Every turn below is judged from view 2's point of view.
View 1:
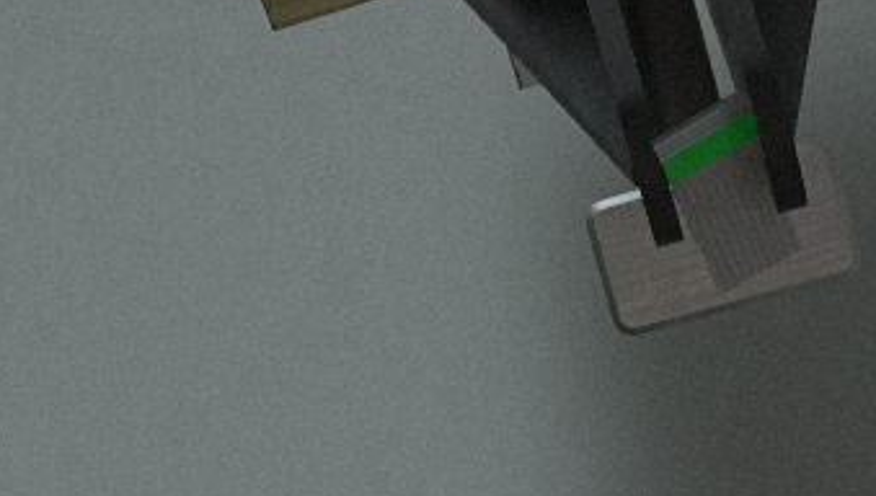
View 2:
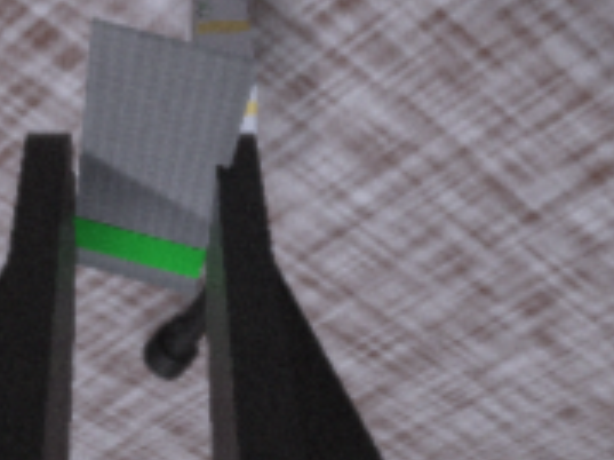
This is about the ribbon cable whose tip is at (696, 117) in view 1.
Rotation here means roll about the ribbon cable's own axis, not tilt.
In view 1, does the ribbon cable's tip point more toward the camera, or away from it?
toward
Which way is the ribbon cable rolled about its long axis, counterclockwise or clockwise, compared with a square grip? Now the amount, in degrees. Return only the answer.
14.1 degrees clockwise
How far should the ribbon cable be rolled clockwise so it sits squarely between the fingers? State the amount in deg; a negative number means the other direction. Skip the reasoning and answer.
-14.1
